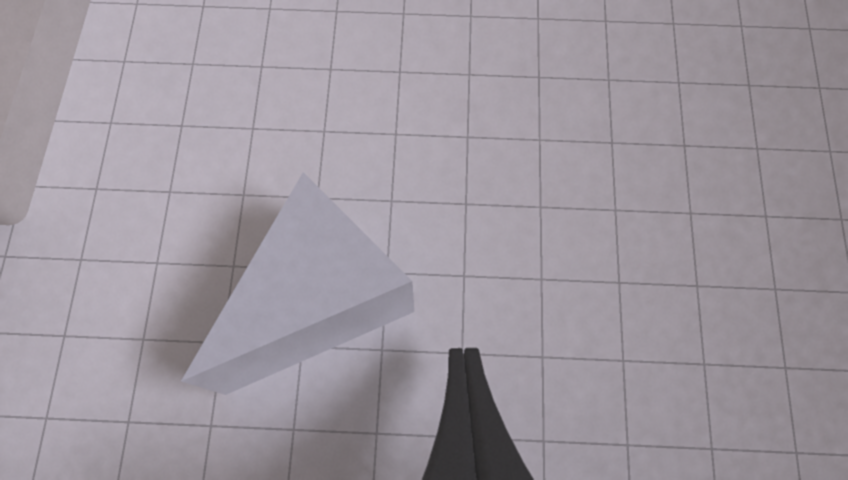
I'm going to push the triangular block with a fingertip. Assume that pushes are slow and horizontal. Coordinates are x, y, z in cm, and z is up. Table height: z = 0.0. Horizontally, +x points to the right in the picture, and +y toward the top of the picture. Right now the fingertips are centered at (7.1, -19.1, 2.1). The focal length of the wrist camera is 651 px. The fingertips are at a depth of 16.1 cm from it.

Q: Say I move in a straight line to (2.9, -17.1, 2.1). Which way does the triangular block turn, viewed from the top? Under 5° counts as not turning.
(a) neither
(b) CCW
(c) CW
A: b

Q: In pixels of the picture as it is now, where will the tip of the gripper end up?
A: (297, 278)
